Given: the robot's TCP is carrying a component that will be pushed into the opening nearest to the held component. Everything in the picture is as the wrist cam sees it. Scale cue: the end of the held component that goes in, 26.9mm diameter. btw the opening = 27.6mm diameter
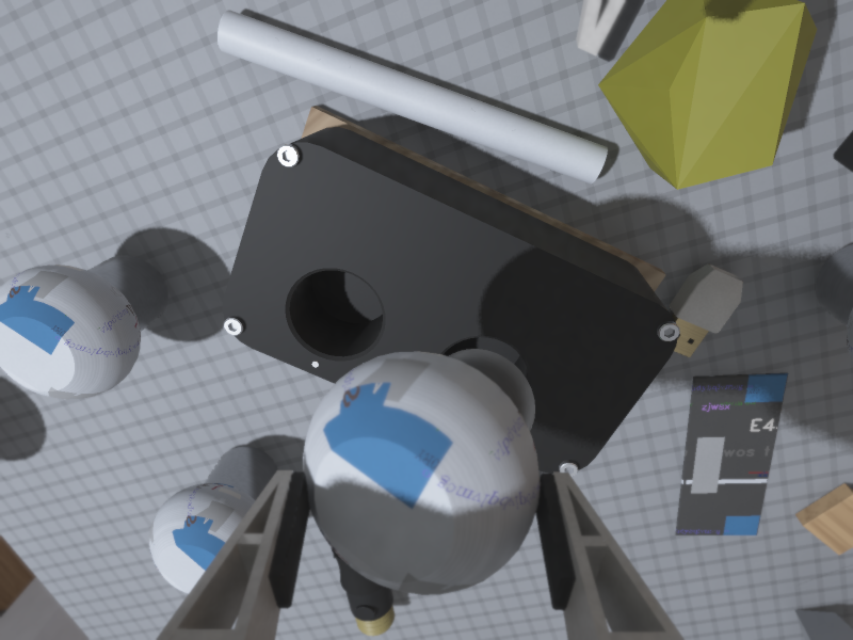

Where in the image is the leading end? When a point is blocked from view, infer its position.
[482, 399]
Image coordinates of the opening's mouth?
[481, 380]
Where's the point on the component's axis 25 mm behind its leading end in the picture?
[446, 439]
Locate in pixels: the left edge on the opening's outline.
[435, 379]
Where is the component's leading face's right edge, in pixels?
[531, 405]
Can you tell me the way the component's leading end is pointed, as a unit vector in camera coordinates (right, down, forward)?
[0.39, -0.21, 0.90]
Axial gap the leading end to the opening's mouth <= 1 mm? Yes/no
no
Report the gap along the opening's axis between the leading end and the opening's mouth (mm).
28.7
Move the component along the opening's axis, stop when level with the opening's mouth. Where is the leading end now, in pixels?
[482, 345]
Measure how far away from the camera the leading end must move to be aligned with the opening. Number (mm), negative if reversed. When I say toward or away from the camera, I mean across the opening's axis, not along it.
11.6
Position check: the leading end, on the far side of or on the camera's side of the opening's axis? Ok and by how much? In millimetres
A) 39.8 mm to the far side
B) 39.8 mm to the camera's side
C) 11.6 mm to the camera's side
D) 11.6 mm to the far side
C
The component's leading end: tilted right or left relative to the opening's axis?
right
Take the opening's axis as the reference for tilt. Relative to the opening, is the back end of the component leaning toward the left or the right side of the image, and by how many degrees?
Toward the left side, 17 degrees
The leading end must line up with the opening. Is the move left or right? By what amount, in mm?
0.4 mm left
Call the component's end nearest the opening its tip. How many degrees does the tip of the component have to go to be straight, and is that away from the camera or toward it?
13°, toward the camera
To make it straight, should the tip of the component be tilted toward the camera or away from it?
The tip should be tilted 13° toward the camera.
